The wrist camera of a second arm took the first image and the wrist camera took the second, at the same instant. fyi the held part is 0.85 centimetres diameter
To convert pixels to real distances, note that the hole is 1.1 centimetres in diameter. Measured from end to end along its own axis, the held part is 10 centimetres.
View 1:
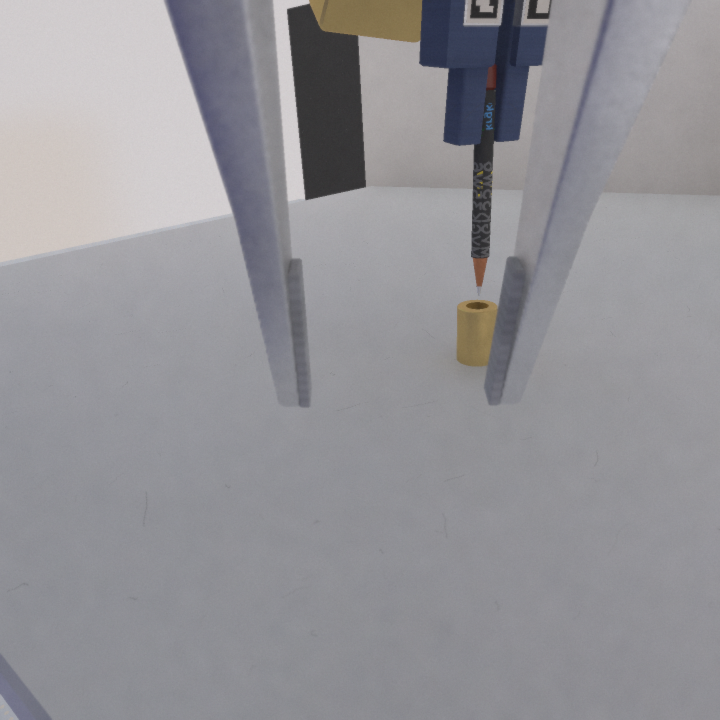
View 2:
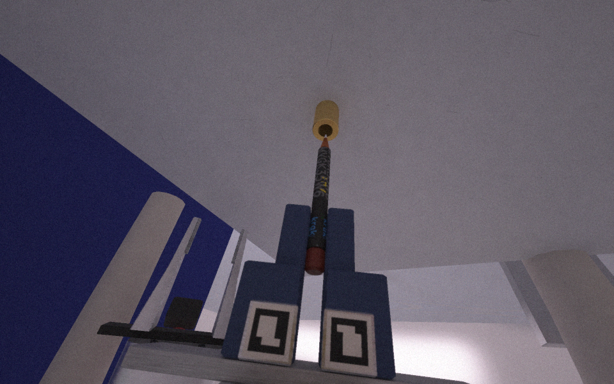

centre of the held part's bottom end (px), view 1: [479, 295]
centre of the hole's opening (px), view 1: [477, 305]
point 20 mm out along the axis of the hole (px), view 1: [478, 265]
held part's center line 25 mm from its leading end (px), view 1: [480, 244]
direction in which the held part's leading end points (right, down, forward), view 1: [0.06, 0.91, 0.41]
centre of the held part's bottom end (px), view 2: [325, 135]
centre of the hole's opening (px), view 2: [325, 130]
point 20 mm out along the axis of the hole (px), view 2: [323, 147]
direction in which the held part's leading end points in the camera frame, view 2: [0.10, -0.75, 0.66]
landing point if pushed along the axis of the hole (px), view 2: [326, 131]
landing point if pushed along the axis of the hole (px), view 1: [478, 305]
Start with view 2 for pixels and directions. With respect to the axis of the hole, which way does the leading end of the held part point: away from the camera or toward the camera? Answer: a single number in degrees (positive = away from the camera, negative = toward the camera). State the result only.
0.0
